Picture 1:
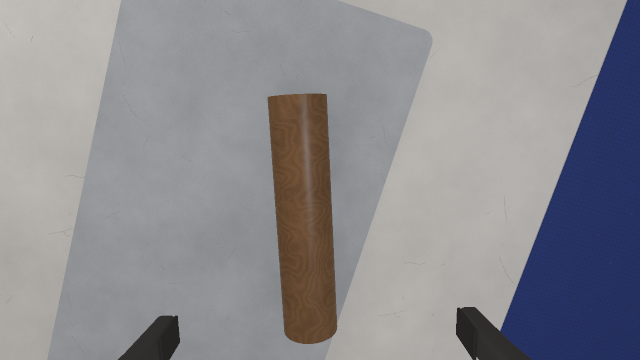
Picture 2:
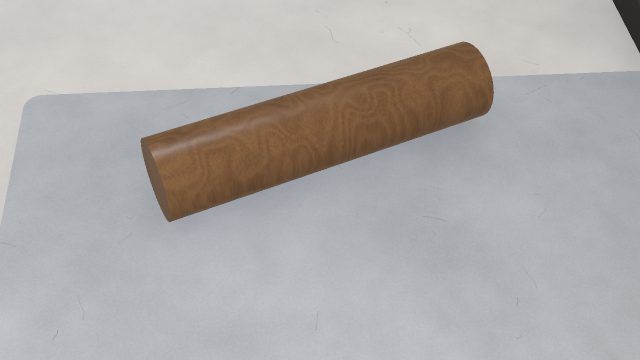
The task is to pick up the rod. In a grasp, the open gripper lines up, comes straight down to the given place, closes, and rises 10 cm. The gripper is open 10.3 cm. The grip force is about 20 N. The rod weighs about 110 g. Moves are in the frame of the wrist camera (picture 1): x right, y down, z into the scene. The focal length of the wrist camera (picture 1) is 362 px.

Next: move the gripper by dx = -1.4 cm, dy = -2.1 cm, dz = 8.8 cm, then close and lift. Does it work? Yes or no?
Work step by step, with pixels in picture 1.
Open fingertips: [211, 236] and [379, 231]
Their height above the table: 4.5 cm
Way in: clear.
Between the pads: nothing. They close 0.6 cm short of it.
Answer: No

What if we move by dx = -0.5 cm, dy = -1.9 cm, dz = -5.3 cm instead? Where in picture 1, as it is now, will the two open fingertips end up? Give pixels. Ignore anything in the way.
[64, 344] and [523, 330]

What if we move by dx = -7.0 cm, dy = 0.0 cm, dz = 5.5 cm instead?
[86, 285] and [284, 280]

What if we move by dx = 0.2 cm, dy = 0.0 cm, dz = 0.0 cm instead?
[184, 328] and [460, 320]

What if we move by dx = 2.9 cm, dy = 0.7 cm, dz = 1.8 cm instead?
[264, 327] and [507, 320]
